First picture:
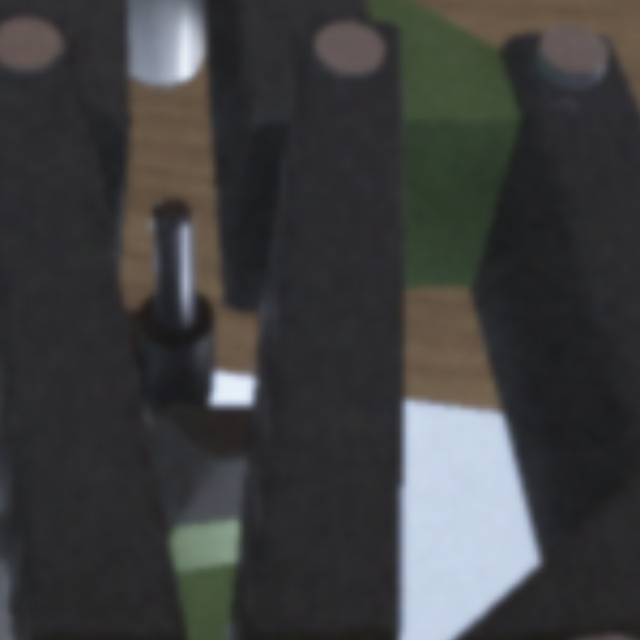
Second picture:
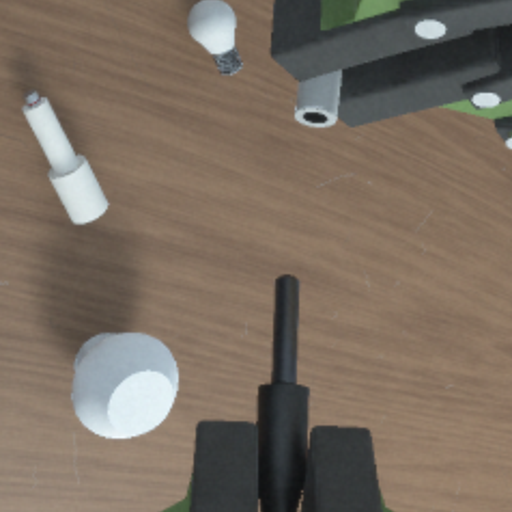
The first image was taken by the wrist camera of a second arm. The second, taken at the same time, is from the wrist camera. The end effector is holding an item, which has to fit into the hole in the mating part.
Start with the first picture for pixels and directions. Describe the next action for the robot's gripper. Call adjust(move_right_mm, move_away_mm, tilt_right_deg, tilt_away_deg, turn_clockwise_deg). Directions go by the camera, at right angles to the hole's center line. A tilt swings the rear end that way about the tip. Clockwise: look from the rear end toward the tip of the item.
adjust(-1.5, -2.7, -3, 5, 0)
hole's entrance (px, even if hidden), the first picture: (160, 53)
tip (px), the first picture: (172, 209)
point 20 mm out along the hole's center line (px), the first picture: (156, 188)
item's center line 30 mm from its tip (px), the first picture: (177, 380)
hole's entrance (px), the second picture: (315, 117)
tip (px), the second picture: (287, 277)
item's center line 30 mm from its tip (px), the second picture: (280, 464)
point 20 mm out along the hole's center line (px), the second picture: (301, 228)
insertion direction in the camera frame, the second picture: [0.14, -0.99, 0.06]
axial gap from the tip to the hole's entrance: 27 mm
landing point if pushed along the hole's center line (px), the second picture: (307, 124)
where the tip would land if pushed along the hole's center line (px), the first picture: (179, 29)
